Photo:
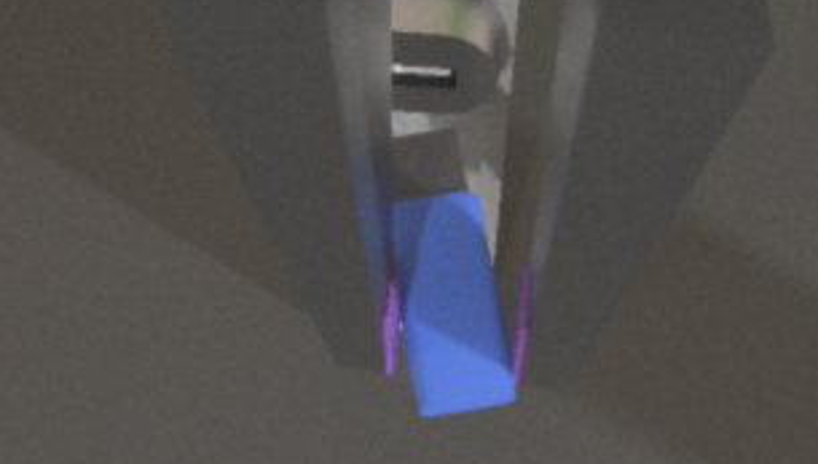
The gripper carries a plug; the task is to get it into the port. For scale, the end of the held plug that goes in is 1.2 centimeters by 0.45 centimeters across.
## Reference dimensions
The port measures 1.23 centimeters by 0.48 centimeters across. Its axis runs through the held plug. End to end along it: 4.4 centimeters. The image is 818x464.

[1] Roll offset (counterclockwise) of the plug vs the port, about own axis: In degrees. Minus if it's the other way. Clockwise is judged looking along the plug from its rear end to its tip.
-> 0.0
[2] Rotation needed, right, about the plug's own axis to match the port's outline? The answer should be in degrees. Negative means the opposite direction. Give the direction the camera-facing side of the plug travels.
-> 0.0
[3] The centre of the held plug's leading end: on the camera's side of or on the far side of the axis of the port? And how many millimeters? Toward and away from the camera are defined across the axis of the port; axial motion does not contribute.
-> 0.4 mm to the camera's side
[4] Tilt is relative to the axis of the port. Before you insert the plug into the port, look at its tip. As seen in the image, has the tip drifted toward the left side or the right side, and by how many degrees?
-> The left side, 16.6 degrees
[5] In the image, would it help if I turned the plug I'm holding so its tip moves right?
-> Yes
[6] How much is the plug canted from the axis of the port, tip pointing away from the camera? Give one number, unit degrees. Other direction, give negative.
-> -11.7
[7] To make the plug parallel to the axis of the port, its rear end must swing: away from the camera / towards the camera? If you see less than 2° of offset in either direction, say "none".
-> Towards
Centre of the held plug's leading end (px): (418, 138)
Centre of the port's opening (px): (421, 77)
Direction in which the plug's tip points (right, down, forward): [-0.17, -0.95, 0.27]
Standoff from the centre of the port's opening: 14.1 mm
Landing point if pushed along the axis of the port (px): (427, 76)
